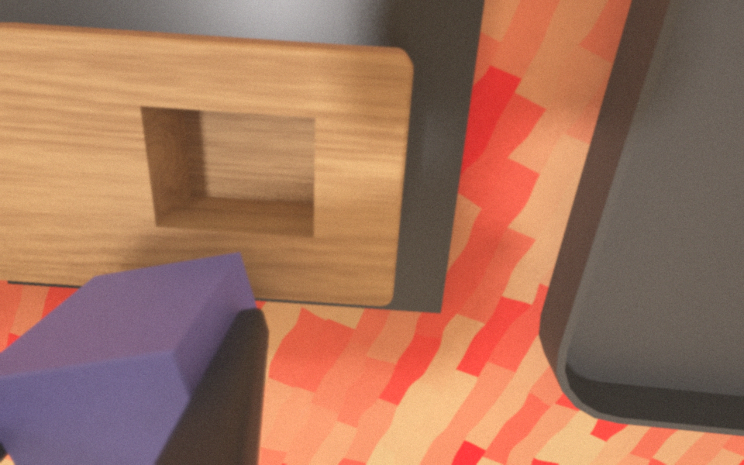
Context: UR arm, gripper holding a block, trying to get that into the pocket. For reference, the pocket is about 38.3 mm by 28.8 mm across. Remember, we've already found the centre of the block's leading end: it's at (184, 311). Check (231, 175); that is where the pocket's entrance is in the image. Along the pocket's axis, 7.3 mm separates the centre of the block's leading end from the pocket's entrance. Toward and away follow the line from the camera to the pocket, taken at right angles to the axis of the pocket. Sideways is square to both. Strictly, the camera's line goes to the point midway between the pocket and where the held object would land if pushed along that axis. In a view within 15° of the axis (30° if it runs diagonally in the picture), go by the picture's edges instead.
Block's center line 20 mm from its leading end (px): (148, 361)
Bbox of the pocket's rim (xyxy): [140, 105, 315, 237]
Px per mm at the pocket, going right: 4.5
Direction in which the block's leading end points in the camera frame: [0.01, -0.36, 0.93]
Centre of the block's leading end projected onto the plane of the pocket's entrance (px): (196, 295)
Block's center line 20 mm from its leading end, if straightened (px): (147, 364)
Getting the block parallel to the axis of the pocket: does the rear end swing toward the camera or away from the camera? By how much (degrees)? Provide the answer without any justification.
2° away
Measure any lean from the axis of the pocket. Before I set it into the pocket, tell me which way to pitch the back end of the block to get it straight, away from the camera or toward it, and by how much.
Away from the camera by 2°
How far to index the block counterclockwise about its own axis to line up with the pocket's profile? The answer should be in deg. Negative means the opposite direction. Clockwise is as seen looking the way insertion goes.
-14
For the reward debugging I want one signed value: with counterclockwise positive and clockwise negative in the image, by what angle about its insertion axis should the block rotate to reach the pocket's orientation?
-14°
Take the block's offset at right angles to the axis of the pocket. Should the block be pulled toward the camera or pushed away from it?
pulled
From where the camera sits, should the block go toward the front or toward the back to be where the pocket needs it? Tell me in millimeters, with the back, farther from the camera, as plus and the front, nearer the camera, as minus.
-33 mm
